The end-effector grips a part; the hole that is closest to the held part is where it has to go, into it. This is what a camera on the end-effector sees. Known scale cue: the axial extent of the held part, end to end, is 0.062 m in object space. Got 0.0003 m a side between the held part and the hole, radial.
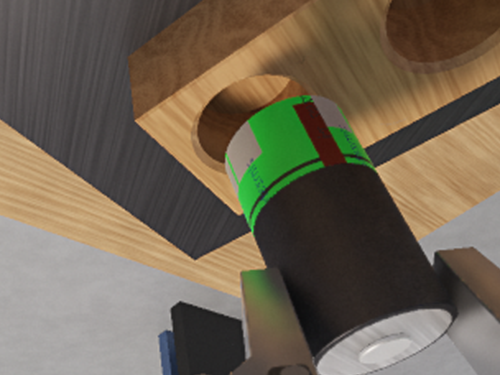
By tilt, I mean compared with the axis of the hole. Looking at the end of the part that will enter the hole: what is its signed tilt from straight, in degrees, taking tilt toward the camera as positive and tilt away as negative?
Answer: 3.9°
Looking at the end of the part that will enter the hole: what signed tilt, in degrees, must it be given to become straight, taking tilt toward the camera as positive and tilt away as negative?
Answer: -3.9°
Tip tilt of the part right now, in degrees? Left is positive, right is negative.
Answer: +7.8°
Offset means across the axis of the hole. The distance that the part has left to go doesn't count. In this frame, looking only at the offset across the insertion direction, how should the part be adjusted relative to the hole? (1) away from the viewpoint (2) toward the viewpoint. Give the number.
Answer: 1
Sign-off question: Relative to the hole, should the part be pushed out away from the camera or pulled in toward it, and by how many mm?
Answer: Out away from the camera, 5 mm
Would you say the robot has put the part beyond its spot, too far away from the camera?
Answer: No
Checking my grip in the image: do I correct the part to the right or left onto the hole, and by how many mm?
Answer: Left, 6 mm
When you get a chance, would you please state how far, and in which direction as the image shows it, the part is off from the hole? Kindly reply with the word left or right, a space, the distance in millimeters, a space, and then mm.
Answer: right 6 mm
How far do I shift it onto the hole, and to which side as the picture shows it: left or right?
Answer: 6 mm to the left
